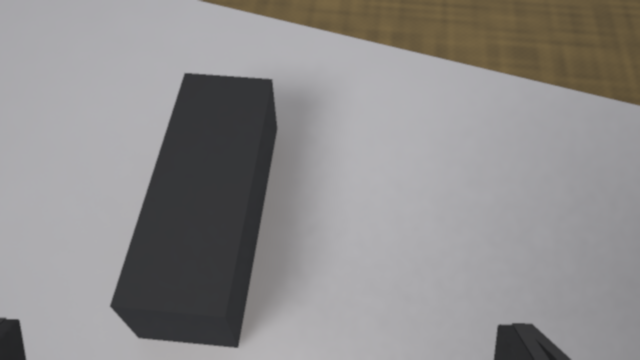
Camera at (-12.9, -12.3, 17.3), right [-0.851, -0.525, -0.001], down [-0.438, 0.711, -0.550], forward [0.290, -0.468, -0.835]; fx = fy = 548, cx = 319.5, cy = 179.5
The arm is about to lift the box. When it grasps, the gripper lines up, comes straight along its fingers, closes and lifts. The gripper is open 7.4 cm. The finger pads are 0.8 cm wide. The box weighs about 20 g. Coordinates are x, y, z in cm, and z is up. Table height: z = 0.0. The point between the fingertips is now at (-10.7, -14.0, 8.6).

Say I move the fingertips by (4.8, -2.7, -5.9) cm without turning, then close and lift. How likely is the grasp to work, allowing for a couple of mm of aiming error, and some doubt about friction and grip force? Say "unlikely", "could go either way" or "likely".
likely

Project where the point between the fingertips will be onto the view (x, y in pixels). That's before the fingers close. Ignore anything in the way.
(197, 240)

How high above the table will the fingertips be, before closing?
2.7 cm
